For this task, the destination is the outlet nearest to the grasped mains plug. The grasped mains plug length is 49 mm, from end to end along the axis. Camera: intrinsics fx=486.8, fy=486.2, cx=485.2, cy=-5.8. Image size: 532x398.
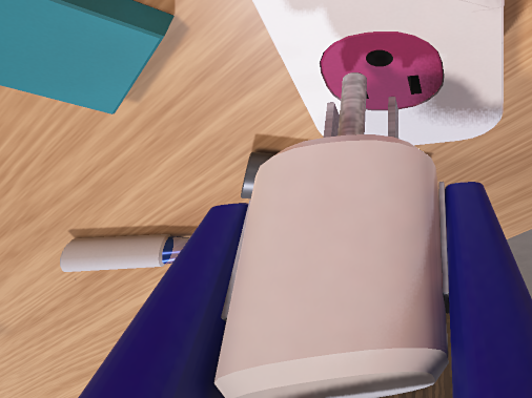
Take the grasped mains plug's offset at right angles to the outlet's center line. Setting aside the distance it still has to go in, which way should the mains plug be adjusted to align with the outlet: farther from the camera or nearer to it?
Farther

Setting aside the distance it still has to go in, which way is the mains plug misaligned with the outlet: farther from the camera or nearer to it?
Nearer

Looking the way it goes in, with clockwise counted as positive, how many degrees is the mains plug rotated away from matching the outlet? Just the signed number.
+2

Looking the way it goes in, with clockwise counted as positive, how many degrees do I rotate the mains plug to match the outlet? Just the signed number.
-2

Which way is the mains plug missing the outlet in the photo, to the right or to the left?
It's missing it to the left.

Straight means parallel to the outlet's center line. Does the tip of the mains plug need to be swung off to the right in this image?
Yes.

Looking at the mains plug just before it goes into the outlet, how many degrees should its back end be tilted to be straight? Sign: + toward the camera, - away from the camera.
+3°
